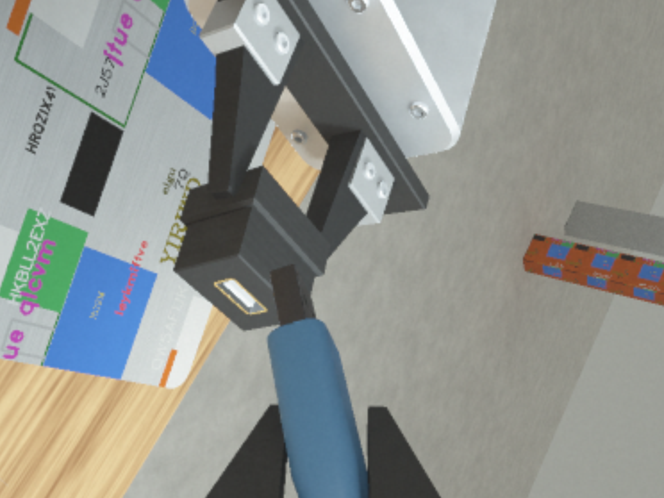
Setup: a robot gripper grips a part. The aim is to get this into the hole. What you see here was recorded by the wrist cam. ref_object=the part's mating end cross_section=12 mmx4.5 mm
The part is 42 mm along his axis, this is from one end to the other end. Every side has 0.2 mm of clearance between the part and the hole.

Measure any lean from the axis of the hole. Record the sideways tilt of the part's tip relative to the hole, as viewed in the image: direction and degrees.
Left, 20°

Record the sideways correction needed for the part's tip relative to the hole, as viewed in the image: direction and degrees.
Right, 20°

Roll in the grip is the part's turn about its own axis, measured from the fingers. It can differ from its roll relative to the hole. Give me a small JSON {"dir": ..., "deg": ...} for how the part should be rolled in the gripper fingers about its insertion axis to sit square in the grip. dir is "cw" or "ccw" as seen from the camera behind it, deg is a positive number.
{"dir": "cw", "deg": 13}

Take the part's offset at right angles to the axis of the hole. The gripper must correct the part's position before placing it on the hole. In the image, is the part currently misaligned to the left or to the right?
To the right

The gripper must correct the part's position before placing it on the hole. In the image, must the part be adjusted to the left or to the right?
To the left

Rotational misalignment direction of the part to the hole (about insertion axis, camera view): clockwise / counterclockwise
clockwise

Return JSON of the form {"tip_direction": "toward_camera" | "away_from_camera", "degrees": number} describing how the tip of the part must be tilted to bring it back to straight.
{"tip_direction": "toward_camera", "degrees": 6}

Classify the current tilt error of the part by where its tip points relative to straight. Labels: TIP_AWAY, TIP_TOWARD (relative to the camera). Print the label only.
TIP_AWAY

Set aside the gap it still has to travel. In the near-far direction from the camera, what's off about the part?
It's too near the camera.

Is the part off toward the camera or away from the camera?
toward the camera
